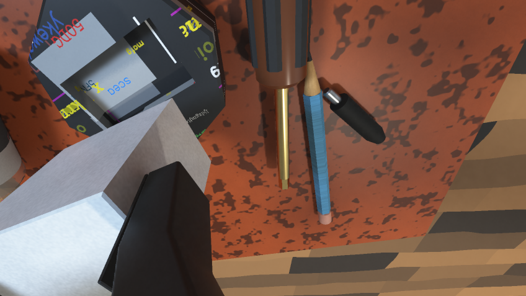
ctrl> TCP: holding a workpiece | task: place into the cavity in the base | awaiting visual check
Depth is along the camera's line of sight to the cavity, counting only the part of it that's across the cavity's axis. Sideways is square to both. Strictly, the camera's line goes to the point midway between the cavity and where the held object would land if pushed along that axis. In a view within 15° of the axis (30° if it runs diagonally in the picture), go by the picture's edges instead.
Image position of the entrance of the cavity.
(127, 83)
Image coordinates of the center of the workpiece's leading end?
(137, 154)
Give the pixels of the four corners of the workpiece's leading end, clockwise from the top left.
(67, 148), (172, 99), (209, 159), (111, 196)
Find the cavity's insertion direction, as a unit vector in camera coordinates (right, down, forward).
[-0.02, -0.62, 0.78]
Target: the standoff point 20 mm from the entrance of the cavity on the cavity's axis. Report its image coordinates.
(110, 107)
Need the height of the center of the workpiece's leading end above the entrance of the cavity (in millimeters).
30.0 mm
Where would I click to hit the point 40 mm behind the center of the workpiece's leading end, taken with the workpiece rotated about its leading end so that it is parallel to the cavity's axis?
(89, 266)
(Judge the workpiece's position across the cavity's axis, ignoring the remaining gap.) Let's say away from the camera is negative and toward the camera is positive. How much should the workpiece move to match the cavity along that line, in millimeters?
+5.2 mm
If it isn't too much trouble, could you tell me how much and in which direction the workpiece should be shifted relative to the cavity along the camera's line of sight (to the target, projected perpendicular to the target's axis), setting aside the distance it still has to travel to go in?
5.2 mm toward the camera
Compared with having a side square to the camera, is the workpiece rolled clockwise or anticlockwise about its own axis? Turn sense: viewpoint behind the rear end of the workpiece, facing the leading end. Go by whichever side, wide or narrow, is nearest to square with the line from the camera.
Clockwise
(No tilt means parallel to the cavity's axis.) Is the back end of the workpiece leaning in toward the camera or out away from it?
toward
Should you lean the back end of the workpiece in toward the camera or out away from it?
away
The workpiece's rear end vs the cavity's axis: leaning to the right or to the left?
Left
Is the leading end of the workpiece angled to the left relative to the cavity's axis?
No
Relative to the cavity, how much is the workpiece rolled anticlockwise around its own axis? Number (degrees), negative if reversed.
-5
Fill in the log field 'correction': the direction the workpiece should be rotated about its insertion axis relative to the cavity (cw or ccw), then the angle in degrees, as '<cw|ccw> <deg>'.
ccw 5
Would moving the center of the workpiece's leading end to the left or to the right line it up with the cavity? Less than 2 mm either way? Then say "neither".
Left
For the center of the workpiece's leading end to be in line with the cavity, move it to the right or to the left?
Left
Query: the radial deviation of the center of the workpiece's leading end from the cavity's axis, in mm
16.1 mm
